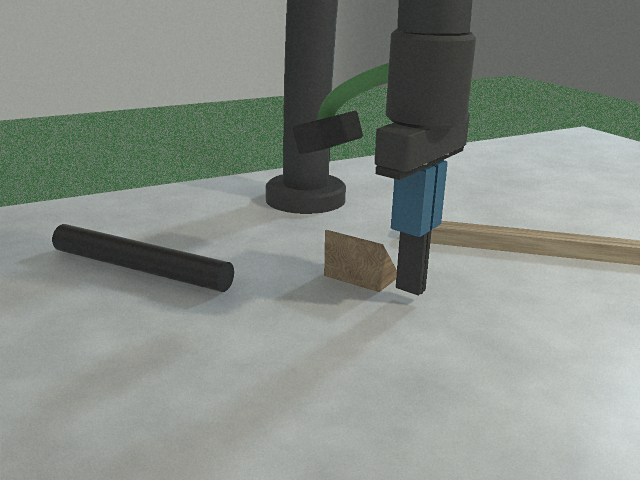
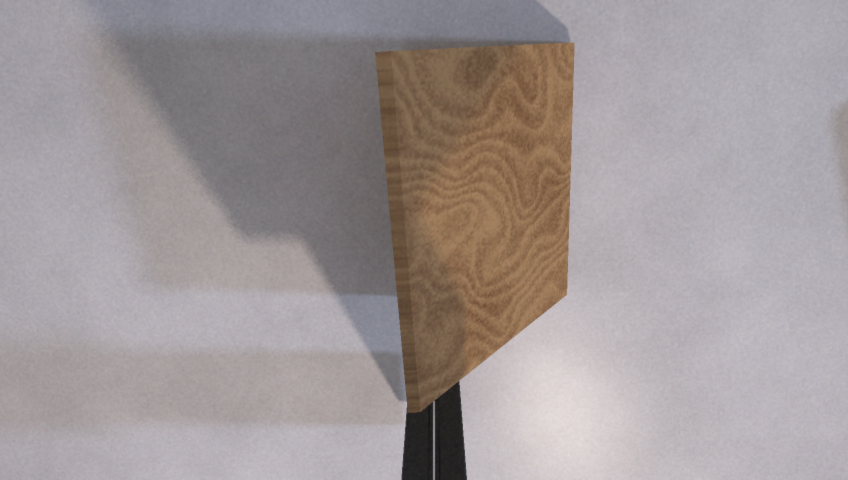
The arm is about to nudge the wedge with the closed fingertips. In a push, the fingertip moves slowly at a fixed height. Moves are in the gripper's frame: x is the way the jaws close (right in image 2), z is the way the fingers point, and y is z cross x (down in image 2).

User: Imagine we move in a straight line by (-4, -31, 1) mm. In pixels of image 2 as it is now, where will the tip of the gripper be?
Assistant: (416, 293)

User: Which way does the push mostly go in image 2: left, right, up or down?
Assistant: up

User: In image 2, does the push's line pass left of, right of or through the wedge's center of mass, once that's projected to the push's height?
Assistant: Left of it

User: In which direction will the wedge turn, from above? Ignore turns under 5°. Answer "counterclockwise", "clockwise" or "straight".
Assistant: clockwise
